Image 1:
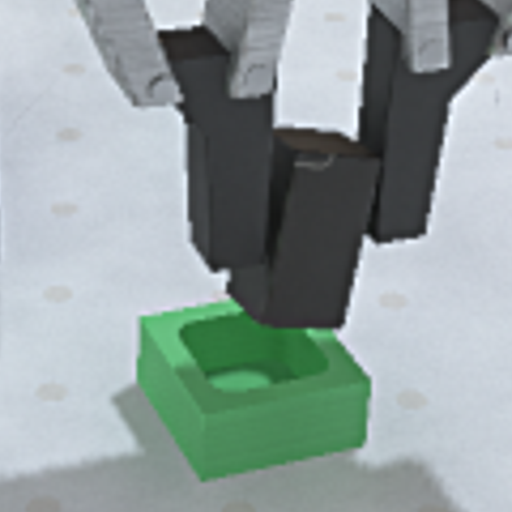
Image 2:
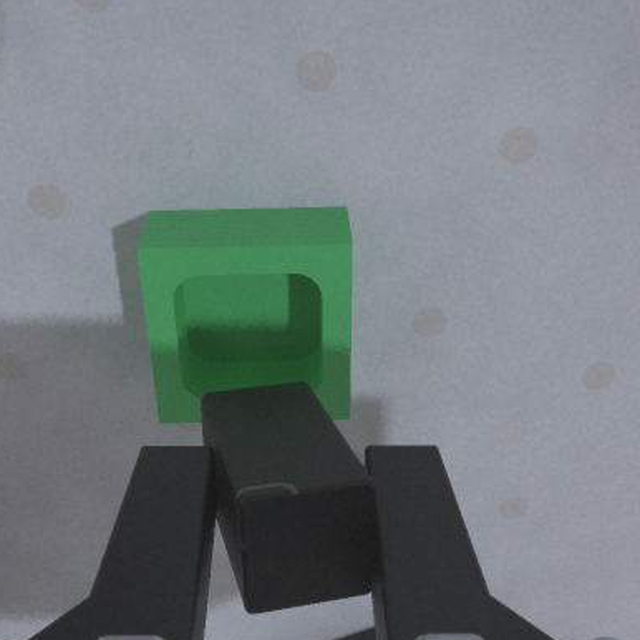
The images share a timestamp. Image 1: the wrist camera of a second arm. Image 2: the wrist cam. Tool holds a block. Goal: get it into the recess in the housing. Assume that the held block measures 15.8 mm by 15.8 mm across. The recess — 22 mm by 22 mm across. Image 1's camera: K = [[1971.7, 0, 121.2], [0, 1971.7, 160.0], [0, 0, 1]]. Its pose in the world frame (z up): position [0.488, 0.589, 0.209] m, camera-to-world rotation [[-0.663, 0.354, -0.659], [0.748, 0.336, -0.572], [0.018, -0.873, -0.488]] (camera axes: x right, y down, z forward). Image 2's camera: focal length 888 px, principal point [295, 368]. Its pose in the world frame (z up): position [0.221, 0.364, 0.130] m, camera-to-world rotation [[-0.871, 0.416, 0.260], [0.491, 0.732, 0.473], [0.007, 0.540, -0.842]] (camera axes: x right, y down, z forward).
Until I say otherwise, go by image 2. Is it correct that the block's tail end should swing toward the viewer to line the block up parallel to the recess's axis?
no

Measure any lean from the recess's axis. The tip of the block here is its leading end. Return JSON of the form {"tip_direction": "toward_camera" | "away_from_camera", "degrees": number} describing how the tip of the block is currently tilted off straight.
{"tip_direction": "away_from_camera", "degrees": 11}

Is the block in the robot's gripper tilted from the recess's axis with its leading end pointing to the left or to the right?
left

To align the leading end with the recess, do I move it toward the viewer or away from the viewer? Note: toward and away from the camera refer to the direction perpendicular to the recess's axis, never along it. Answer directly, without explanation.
toward

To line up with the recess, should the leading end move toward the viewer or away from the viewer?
toward
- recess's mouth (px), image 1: [252, 347]
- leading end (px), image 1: [283, 312]
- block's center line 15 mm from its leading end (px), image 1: [301, 227]
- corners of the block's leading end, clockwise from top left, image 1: [222, 292], [304, 297], [345, 332], [260, 327]
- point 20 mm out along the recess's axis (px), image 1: [258, 249]
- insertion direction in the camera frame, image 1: [-0.02, 0.87, 0.49]
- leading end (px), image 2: [257, 435]
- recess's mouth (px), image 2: [249, 339]
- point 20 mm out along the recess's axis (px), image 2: [244, 417]
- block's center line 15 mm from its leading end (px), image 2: [280, 486]
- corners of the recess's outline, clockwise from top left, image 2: [170, 276], [322, 272], [322, 397], [183, 400]
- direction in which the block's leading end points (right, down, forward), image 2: [-0.24, -0.37, 0.90]
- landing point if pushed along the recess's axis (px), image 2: [259, 386]
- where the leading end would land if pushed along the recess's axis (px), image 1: [278, 374]

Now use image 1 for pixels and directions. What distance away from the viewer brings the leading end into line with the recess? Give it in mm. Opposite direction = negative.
7.3

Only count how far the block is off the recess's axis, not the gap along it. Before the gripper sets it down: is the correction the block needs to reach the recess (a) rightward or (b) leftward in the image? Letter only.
b

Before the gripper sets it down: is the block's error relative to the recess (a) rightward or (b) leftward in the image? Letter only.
a
